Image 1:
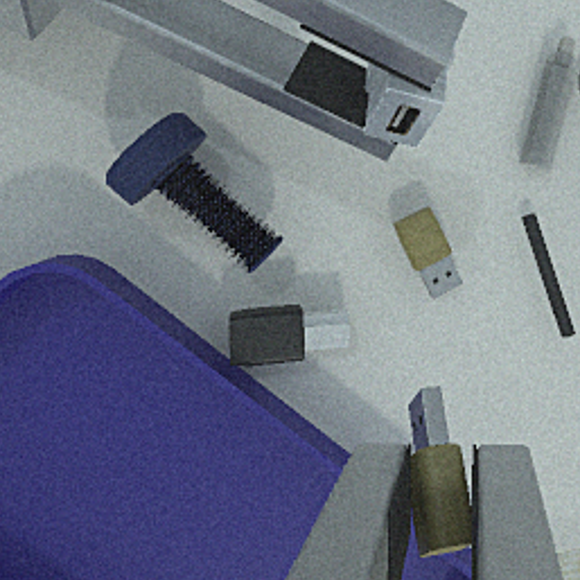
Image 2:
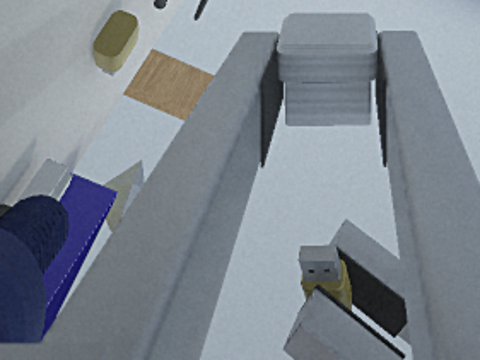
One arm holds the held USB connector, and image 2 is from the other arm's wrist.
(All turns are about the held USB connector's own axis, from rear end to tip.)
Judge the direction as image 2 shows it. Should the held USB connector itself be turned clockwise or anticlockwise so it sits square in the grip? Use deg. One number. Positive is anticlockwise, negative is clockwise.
-17

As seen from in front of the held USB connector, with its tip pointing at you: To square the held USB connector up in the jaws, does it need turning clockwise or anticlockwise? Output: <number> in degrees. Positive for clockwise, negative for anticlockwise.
+17

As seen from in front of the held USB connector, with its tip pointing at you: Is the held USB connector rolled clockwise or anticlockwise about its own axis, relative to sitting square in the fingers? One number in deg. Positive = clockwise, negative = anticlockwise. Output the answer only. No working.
-17

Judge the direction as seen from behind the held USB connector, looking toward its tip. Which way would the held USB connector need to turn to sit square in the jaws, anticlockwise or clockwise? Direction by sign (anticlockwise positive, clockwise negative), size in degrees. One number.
+17
